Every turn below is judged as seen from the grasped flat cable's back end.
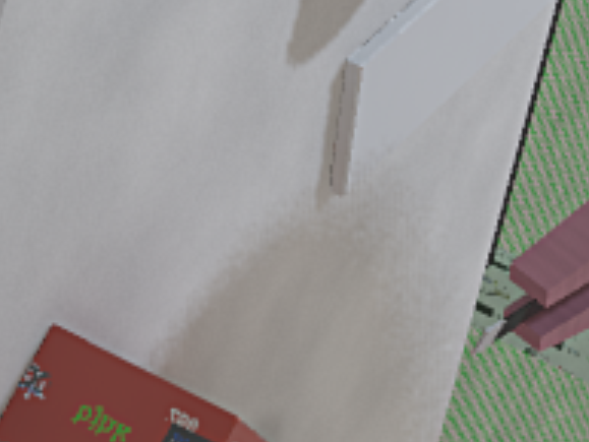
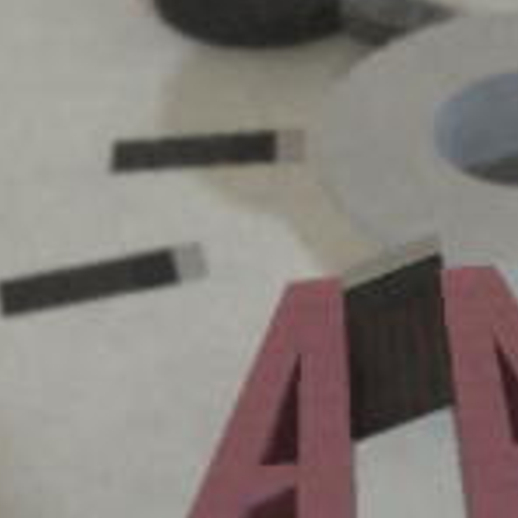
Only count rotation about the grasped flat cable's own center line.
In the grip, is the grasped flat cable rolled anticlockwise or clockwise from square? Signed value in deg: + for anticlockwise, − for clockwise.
18
